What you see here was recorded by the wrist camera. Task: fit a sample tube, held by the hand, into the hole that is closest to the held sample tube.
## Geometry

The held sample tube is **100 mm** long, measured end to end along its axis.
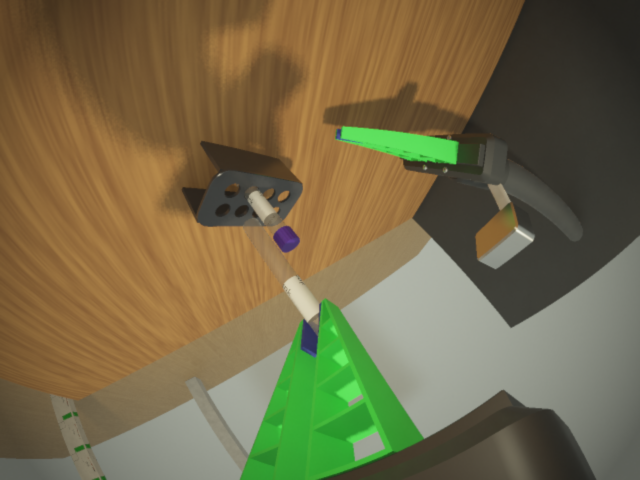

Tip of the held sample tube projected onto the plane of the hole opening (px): [231, 196]
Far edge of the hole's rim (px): [235, 196]
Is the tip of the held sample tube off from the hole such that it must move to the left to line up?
No
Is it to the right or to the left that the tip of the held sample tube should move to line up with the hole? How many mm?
Right, 2.6 mm
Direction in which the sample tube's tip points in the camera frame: [-0.59, -0.71, 0.37]
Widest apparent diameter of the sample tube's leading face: 16 px
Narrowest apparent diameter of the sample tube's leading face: 9 px
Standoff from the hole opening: 30.2 mm
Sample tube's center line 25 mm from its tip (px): [269, 251]
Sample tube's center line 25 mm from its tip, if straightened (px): [269, 251]
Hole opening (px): [232, 191]
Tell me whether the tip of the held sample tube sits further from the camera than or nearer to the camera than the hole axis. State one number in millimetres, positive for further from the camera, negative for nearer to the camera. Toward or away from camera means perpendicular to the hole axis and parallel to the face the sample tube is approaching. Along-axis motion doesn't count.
+3.7
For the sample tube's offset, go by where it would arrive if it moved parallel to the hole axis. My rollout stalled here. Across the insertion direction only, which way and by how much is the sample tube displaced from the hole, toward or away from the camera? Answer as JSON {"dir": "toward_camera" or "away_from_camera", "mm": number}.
{"dir": "away_from_camera", "mm": 3.7}
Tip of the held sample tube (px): [250, 224]
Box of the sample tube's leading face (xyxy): [243, 218, 256, 229]
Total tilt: 0°
